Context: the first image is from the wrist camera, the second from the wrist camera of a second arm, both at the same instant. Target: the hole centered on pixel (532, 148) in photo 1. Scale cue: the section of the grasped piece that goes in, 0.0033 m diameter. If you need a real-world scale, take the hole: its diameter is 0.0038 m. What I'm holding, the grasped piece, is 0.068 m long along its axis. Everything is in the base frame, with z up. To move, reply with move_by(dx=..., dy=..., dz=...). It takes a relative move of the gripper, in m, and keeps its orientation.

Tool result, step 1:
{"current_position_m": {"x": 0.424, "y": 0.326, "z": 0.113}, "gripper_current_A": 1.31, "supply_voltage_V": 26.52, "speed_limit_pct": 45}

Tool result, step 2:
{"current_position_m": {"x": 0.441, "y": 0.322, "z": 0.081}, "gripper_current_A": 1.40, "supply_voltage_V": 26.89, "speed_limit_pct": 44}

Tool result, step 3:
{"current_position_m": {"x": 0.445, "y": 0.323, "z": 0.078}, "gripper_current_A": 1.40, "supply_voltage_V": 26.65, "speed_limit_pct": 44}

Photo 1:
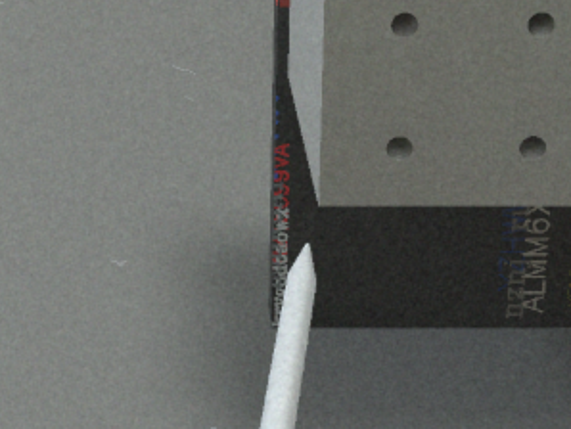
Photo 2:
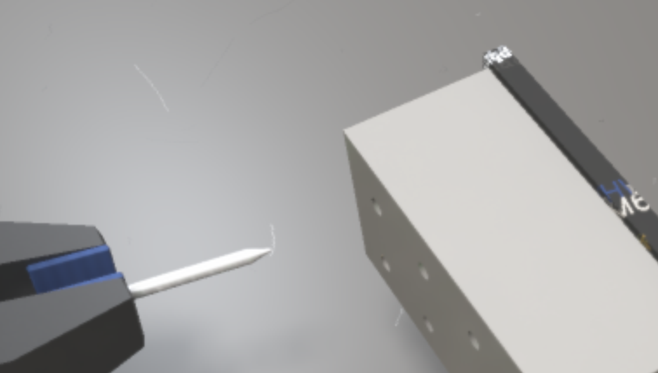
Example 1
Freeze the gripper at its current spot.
move_by(dx=0.000, dy=0.000, dz=0.000)
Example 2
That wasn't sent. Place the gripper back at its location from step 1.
move_by(dx=-0.021, dy=0.003, dz=0.035)
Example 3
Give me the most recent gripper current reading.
1.40 A
